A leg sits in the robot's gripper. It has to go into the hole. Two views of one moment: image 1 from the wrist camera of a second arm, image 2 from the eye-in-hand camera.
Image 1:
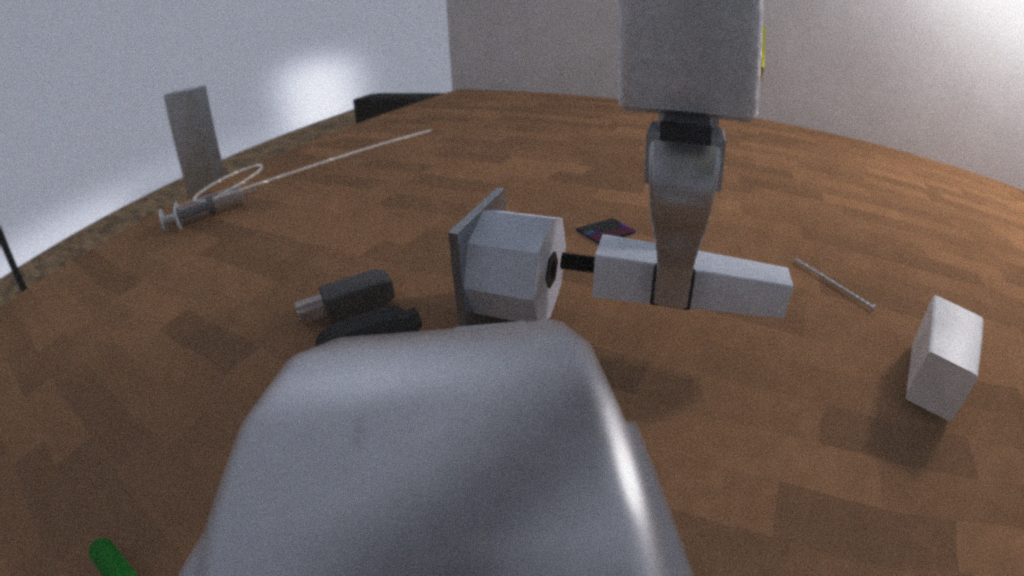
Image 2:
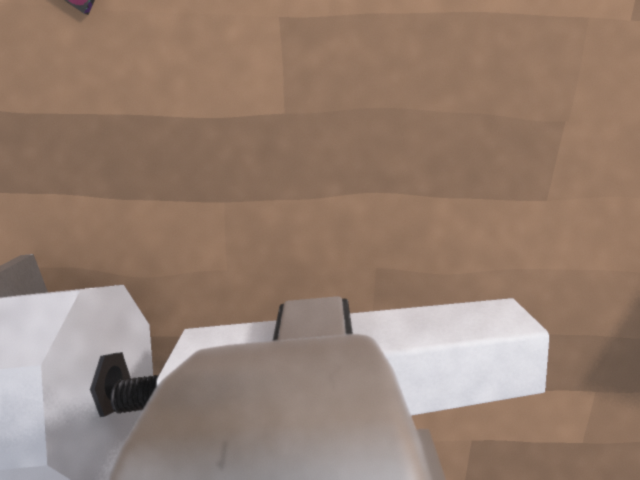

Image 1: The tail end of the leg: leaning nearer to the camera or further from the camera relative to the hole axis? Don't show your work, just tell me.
Further
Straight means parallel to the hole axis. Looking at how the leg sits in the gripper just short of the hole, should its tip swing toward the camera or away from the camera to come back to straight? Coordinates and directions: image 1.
Its tip should swing 2° away from the camera.
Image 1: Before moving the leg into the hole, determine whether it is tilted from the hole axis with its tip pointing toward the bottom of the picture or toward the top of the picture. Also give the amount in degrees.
Down, 1 degree
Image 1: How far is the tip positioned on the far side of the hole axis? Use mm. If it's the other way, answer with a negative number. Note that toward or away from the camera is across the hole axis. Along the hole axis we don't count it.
-2.8
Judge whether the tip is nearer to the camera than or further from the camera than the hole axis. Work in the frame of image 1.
Nearer
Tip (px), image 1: [562, 260]
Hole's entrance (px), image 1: [553, 270]
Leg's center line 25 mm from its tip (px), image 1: [618, 268]
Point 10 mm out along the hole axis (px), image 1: [574, 273]
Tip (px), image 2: [119, 396]
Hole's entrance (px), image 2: [114, 382]
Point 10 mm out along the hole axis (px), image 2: [152, 378]
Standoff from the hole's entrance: 4.0 mm
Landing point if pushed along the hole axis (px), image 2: [103, 397]
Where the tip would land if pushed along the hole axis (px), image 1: [553, 259]
